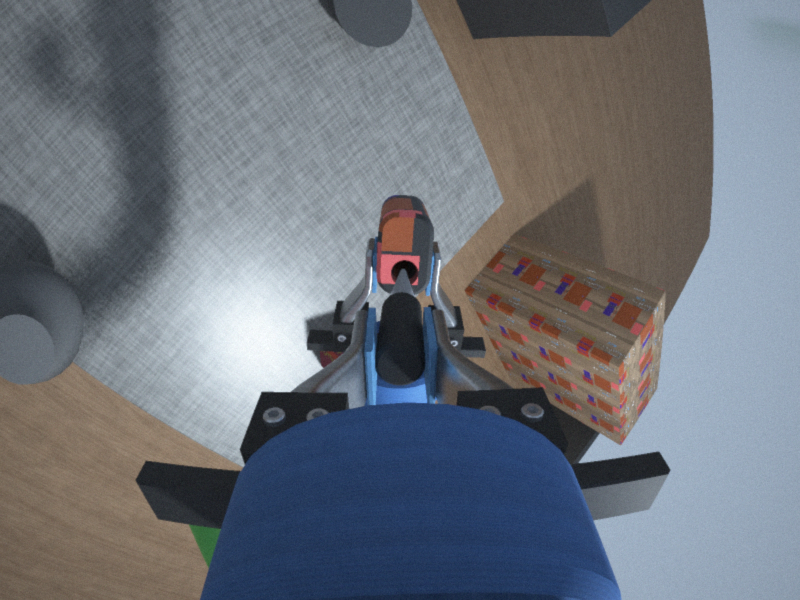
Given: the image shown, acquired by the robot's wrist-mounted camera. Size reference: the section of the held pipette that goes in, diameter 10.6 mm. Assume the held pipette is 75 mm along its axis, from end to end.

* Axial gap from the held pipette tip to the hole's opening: 6 mm
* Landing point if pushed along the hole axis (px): (402, 266)

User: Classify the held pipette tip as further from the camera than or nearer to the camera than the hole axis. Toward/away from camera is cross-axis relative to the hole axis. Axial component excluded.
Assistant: Nearer

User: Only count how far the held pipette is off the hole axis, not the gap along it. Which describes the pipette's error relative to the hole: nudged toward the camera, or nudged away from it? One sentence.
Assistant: It's nudged toward the camera.
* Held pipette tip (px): (403, 271)
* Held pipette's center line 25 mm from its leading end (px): (402, 293)

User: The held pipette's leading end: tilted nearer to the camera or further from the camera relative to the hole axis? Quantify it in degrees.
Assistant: 1 deg further

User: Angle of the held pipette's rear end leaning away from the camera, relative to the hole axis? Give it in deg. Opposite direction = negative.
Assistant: -1

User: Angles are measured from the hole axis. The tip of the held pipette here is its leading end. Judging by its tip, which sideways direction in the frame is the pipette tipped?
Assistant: Right

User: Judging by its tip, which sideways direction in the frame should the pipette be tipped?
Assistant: Left
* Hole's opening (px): (404, 273)
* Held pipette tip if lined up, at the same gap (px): (404, 278)
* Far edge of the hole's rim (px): (405, 286)
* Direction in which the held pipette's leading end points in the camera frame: [0.01, -0.38, 0.93]
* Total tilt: 2 deg
